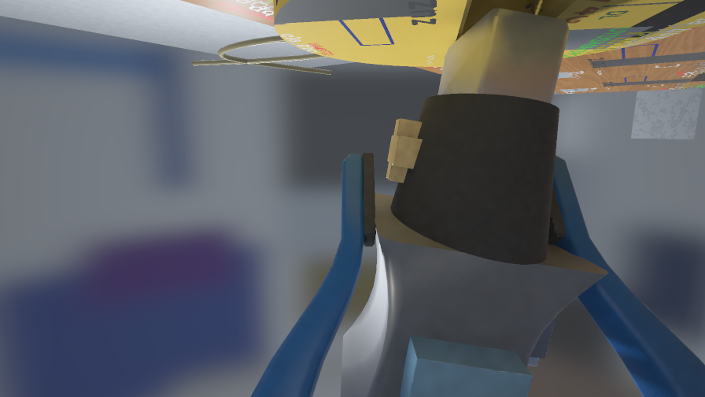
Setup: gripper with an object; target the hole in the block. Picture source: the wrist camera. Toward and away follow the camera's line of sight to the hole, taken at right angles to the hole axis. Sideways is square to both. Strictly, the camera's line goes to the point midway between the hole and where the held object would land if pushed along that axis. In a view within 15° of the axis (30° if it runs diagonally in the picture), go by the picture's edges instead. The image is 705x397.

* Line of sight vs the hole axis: 76 degrees
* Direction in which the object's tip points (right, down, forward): [0.16, -0.97, -0.15]
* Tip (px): [497, 37]
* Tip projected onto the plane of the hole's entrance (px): [497, 27]
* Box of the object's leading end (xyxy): [447, 7, 570, 57]
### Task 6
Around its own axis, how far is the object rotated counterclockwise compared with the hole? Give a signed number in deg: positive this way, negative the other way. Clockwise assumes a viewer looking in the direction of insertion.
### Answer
-12
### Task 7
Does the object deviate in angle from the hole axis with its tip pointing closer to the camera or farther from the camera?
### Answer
Farther
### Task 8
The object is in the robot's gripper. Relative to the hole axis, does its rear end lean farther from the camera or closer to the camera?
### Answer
Closer
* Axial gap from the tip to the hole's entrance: 1.7 mm
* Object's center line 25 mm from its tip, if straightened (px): [488, 168]
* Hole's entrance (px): [505, 22]
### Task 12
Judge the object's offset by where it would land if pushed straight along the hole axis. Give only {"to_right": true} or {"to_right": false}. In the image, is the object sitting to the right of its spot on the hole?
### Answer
{"to_right": false}
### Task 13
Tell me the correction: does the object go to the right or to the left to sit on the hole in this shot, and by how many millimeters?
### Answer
To the right, 1.3 millimeters
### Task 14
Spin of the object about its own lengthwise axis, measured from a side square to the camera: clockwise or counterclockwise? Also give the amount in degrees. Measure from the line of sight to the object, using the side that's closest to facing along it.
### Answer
18 degrees clockwise
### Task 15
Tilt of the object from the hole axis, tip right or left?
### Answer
Right
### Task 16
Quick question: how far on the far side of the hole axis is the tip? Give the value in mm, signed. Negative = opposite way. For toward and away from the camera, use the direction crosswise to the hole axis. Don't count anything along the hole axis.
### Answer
3.4
